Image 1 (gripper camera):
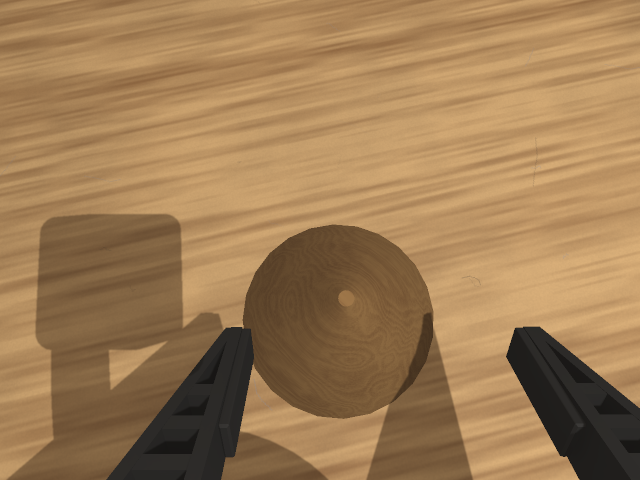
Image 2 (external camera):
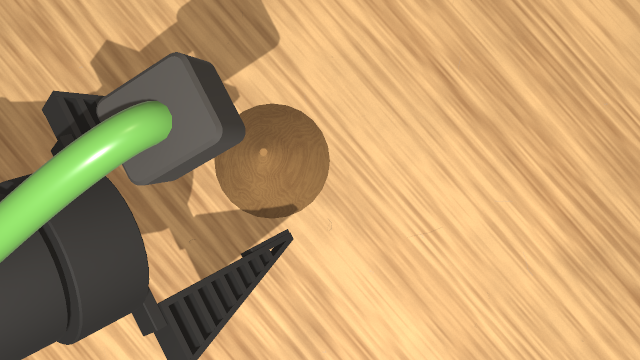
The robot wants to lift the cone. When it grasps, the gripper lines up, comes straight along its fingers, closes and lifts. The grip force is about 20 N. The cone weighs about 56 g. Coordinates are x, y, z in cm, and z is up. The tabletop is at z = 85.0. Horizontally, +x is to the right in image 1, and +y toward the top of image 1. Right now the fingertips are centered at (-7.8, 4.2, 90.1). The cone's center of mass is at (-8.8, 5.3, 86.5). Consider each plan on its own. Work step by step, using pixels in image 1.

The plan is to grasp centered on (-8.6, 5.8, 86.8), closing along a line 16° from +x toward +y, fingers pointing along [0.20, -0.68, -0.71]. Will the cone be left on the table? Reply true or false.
Open fingertips: (250, 325) and (435, 272)
Their height above the table: 1.8 cm
Way in: clear.
The fingers overlap it by 2.1 cm from their tips.
They meet a corner or a slope.
That's too steep for friction to hold.
Answer: true

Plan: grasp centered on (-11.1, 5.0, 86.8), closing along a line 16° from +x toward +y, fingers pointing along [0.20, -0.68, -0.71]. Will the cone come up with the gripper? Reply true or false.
Open fingertips: (180, 349) and (370, 293)
Their height above the table: 1.8 cm
Way in: a finger hits the cone at (366, 258).
Answer: false

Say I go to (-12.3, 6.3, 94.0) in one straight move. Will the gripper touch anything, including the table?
Path of the gripper's tip: (381, 342) to (176, 225)
Height above the table: 5.1 cm to 9.0 cm
Nothing is in the way.
Answer: No.
